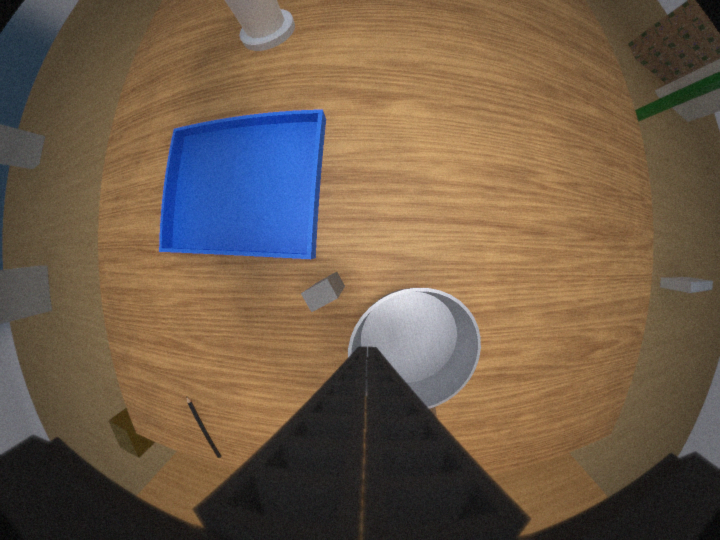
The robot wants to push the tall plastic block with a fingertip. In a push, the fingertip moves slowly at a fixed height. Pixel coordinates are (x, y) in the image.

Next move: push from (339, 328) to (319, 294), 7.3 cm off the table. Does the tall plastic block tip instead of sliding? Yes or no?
Yes
